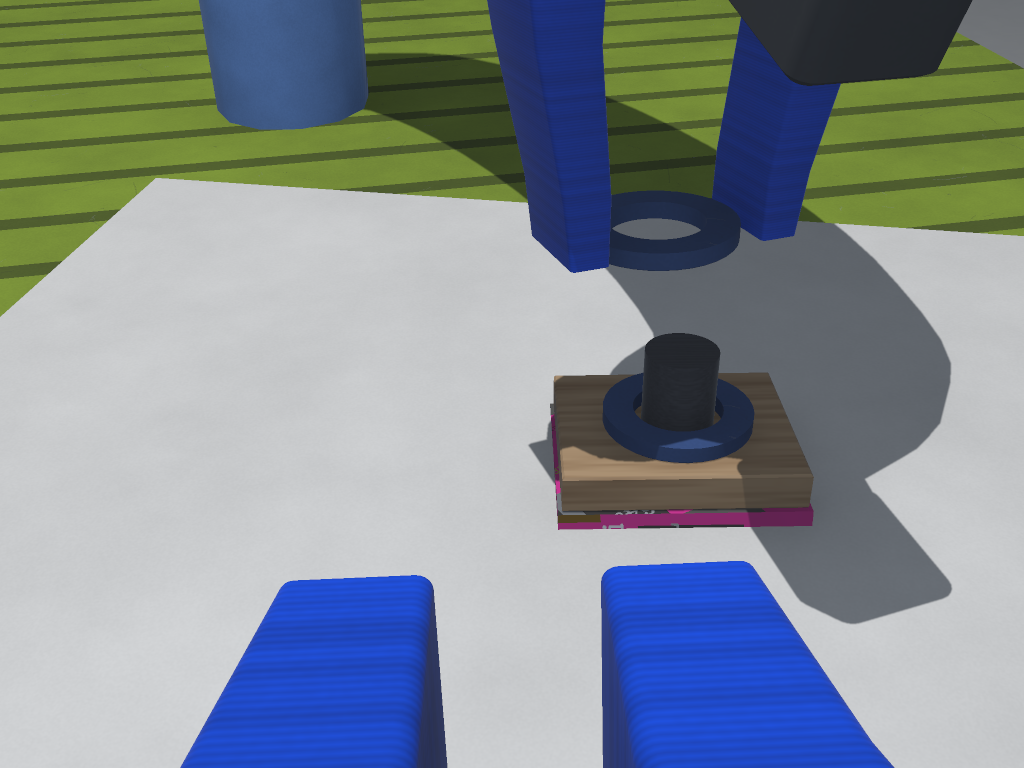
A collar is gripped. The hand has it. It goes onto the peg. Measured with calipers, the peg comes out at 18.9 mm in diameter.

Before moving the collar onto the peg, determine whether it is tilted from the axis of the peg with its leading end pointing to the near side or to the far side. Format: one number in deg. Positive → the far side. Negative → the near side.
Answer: 0.5
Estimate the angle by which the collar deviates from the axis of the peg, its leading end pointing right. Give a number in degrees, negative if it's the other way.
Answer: 1.1
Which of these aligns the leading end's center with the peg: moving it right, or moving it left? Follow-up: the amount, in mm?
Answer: 8.3 mm right
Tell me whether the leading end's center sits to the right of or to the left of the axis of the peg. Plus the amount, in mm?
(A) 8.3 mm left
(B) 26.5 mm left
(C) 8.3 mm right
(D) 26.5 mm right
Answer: A
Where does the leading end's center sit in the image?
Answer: (655, 237)
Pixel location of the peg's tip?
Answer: (682, 350)
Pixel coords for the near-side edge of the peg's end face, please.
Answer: (681, 368)
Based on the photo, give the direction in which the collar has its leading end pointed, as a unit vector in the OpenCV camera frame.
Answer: [0.03, 0.86, 0.51]
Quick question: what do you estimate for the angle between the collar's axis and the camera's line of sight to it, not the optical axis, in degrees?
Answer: 67.1
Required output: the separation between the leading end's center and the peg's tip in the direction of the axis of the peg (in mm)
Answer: 30.5
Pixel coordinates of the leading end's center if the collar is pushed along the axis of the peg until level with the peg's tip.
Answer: (649, 349)
